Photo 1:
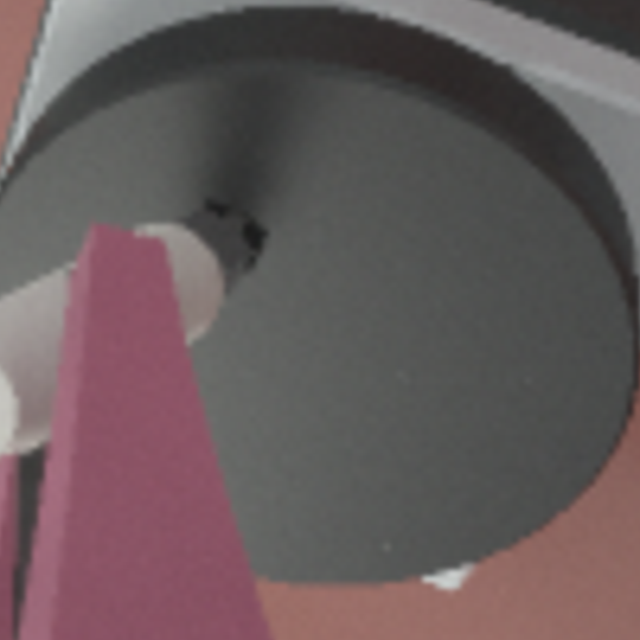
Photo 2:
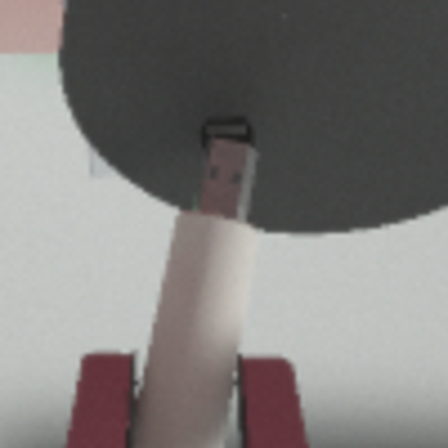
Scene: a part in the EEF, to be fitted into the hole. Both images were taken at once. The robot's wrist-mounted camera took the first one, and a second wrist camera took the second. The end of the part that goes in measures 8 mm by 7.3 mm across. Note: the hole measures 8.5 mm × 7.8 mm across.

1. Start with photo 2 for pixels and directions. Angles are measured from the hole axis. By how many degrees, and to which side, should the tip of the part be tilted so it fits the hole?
13° to the left
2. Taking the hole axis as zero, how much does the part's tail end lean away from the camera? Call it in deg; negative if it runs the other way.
20
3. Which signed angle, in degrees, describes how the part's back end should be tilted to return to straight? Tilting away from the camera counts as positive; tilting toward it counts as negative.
-20°
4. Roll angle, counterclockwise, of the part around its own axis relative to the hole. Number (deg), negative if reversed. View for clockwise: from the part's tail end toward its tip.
-3
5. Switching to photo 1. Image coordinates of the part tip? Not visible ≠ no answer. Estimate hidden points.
[216, 254]
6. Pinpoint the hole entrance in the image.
[227, 240]
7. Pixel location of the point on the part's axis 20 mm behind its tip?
[134, 302]
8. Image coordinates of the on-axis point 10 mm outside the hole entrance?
[211, 294]
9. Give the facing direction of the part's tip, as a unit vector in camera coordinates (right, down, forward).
[0.49, -0.32, 0.81]
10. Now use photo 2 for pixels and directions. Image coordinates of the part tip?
[231, 147]
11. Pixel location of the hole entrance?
[226, 134]
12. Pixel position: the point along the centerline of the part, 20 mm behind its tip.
[207, 278]
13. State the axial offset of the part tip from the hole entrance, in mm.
2.1
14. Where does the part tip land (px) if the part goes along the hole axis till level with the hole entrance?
[231, 136]
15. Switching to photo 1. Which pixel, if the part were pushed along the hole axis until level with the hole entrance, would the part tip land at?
[219, 242]
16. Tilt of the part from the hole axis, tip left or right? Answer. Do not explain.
right
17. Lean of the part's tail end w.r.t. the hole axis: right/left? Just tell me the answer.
left
